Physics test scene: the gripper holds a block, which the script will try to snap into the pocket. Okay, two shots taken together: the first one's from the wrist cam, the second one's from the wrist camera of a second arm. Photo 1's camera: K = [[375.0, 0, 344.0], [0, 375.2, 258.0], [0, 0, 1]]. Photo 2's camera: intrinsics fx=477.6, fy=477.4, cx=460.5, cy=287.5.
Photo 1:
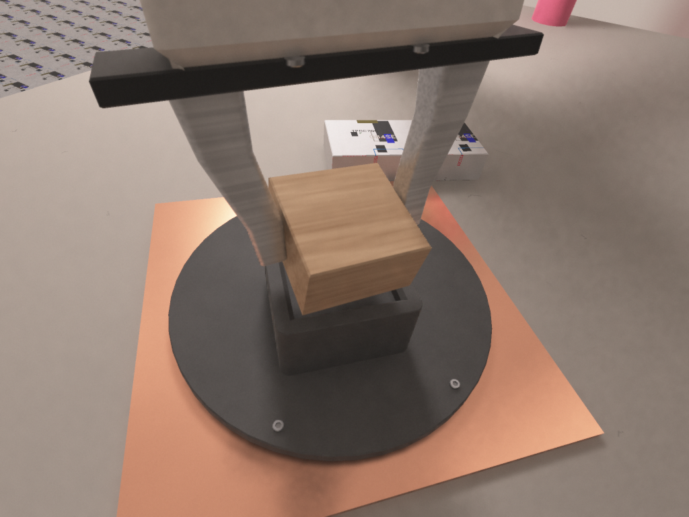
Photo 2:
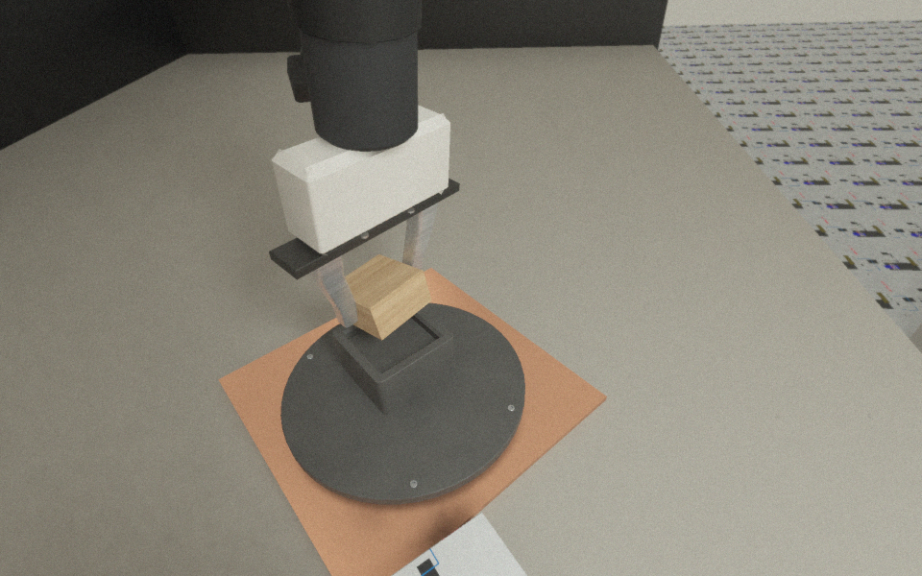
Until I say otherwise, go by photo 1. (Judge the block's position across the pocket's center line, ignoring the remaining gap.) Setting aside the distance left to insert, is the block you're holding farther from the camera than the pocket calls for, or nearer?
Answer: Nearer

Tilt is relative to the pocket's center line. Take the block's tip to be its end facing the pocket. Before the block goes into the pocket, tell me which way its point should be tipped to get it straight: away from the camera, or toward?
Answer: Toward

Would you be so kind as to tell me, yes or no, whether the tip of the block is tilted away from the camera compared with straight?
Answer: Yes

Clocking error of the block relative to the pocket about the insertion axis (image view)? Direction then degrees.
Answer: CCW 9 deg

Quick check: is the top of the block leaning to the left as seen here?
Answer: No.

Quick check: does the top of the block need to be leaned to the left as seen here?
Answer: Yes.
